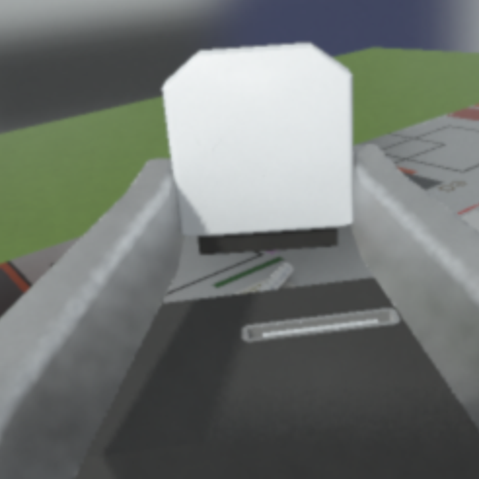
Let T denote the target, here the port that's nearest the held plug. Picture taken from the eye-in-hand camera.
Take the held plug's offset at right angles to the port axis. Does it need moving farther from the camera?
No.

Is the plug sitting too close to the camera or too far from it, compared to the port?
Too far

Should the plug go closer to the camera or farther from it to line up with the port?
Closer

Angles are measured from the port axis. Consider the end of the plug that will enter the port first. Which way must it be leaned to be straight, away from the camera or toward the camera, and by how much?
Toward the camera, 3°

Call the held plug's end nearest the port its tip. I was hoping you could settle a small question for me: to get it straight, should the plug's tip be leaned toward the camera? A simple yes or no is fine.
Yes

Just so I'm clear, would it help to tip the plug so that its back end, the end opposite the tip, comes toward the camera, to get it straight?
No

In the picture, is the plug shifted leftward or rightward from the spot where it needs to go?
It's shifted leftward.

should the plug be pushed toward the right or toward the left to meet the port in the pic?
toward the right

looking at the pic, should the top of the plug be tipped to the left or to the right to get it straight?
left

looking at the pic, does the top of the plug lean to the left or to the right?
right

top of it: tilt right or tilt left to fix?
left
